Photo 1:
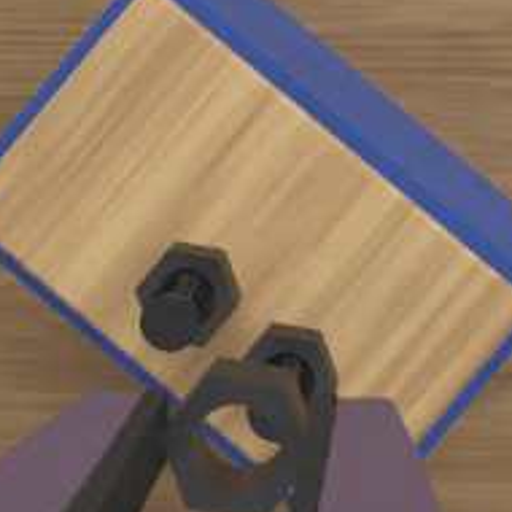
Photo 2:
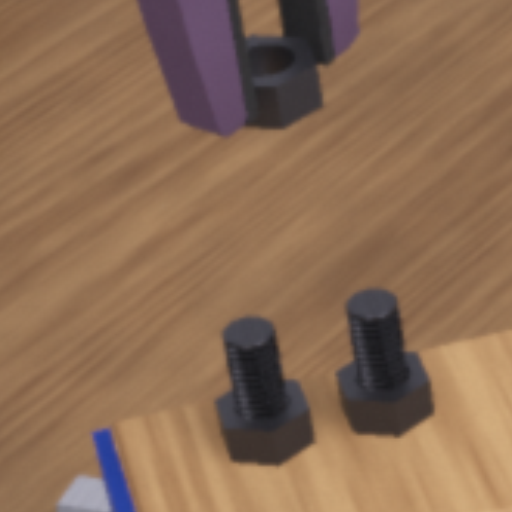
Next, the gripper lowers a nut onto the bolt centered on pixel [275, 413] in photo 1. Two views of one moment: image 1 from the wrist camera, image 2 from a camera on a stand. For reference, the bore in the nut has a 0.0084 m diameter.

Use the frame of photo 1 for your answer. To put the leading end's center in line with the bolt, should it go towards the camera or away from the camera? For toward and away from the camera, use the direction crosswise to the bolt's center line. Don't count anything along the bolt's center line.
away

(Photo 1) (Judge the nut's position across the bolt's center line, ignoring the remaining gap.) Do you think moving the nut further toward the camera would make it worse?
Yes
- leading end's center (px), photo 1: [244, 425]
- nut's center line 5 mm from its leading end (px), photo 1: [238, 442]
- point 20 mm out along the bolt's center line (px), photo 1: [258, 470]
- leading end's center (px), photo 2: [270, 104]
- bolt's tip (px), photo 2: [248, 330]
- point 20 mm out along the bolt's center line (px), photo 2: [226, 215]
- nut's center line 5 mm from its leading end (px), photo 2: [265, 72]
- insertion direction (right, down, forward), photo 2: [0.03, 0.76, 0.65]
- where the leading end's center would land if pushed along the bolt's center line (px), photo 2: [313, 358]
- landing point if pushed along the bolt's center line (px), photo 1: [284, 317]

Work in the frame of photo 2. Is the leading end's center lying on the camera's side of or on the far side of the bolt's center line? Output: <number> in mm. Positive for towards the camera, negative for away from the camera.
+9.5
